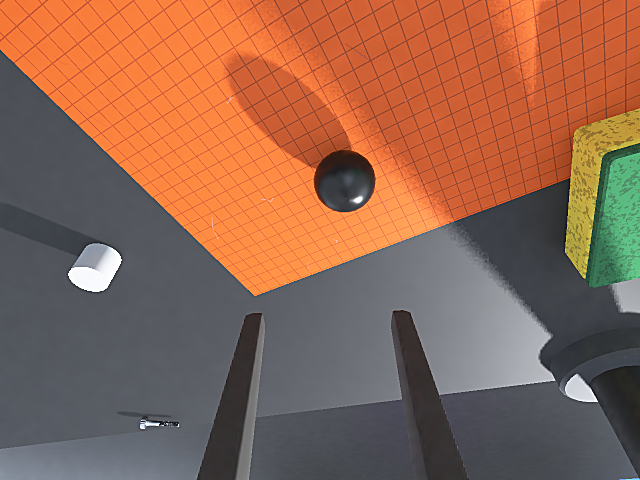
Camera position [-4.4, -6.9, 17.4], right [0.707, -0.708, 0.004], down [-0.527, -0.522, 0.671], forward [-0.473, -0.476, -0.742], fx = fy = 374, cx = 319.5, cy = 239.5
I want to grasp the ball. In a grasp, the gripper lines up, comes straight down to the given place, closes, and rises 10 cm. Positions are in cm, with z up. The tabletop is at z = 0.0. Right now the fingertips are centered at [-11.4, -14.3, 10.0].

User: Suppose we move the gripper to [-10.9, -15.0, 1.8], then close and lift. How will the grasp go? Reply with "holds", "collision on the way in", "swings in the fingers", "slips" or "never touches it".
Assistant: holds

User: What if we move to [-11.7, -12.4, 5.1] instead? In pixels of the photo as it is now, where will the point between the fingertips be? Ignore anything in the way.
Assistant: [289, 202]

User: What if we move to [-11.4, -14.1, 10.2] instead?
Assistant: [324, 323]
